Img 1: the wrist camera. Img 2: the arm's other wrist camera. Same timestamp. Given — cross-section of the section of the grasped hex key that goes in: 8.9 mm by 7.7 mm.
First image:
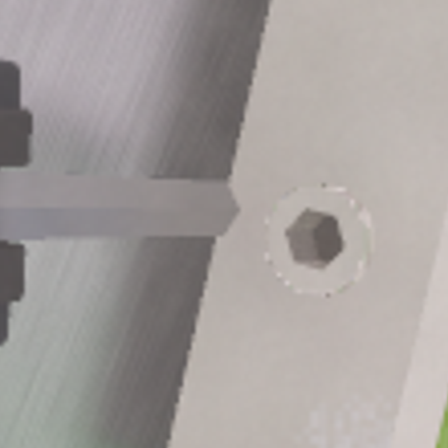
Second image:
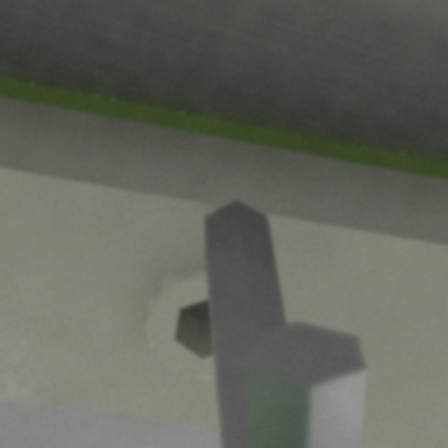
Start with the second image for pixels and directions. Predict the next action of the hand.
Roll the grasped hex key 10° clockwise, as seen from its rear end. Move the grasped hex key 5 mm left and 14 mm away from the camera. Then push it straight in.

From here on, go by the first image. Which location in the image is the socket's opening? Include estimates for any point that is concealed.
(314, 239)

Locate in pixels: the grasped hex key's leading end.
(213, 207)

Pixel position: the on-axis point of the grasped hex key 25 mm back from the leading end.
(135, 206)

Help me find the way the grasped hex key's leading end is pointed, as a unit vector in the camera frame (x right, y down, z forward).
[0.50, 0.05, 0.87]

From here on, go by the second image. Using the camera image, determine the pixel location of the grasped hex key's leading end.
(235, 231)

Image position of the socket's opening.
(207, 328)

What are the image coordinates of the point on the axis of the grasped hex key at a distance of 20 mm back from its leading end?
(245, 308)

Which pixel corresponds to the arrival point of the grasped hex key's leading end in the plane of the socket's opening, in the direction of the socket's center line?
(234, 223)

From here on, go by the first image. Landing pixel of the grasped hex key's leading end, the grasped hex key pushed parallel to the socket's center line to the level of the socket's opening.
(220, 207)
